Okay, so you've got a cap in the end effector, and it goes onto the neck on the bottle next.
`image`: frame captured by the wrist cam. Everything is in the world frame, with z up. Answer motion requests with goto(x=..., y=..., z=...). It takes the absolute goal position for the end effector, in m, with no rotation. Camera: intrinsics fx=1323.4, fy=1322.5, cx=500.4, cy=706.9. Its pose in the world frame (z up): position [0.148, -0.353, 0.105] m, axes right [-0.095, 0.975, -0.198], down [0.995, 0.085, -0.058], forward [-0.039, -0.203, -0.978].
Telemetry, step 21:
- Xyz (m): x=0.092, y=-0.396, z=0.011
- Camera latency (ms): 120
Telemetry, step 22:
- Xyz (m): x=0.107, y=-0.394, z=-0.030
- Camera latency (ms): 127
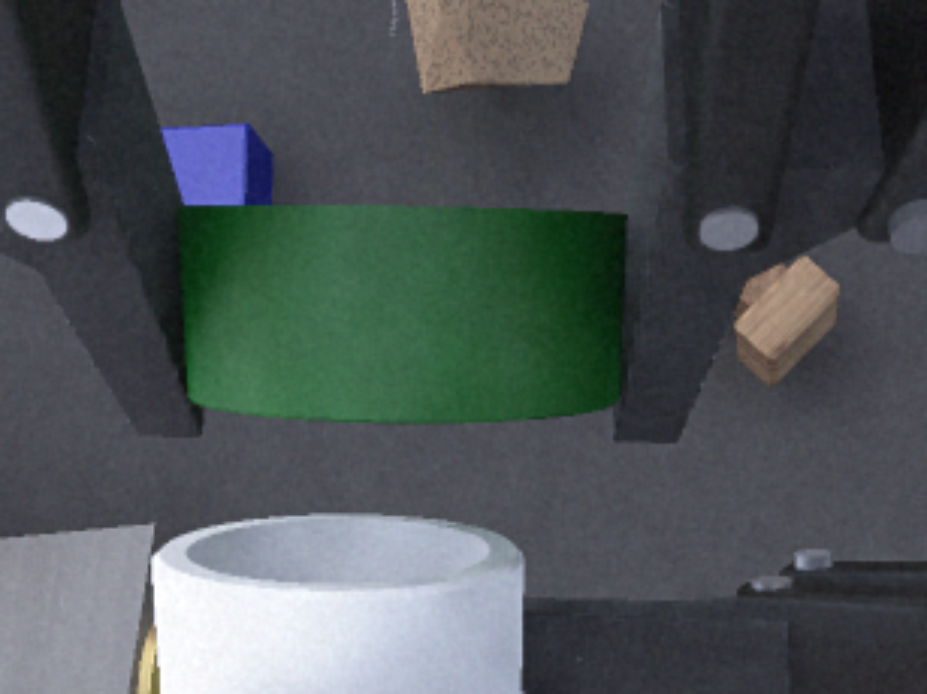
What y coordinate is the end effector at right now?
-0.394
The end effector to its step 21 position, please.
goto(x=0.092, y=-0.396, z=0.011)
